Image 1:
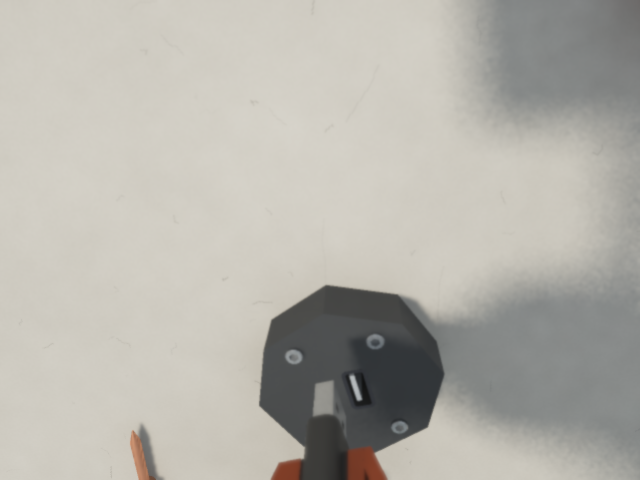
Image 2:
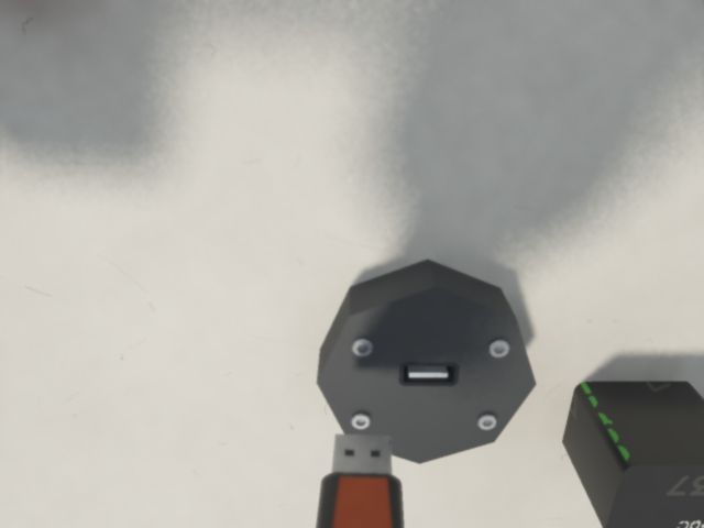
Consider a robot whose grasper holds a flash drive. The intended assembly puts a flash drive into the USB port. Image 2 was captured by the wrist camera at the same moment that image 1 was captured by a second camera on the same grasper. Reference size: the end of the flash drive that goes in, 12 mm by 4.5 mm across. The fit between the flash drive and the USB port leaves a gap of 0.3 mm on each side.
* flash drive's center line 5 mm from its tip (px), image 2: (362, 459)
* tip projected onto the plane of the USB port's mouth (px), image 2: (361, 383)
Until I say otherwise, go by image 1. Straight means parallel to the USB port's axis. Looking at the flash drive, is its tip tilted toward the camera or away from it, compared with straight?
away
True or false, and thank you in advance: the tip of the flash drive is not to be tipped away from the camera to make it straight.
True
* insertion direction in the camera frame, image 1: [0.05, -0.46, 0.89]
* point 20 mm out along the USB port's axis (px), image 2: (440, 432)
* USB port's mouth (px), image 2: (429, 374)
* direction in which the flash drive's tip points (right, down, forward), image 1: [0.03, -0.42, 0.91]
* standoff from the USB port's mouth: 20.0 mm
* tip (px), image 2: (362, 442)
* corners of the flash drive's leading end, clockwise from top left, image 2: (335, 433), (390, 434), (389, 450), (335, 449)
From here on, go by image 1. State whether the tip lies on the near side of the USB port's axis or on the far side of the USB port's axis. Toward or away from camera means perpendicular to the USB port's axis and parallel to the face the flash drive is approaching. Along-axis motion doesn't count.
near side
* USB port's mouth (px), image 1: (358, 389)
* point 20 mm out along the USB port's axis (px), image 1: (359, 446)
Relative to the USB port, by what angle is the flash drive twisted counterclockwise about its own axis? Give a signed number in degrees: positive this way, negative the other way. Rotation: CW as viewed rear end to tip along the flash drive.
0
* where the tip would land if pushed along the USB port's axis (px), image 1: (333, 346)
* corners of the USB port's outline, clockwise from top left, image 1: (344, 374), (362, 371), (372, 404), (355, 406)
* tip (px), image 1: (330, 400)
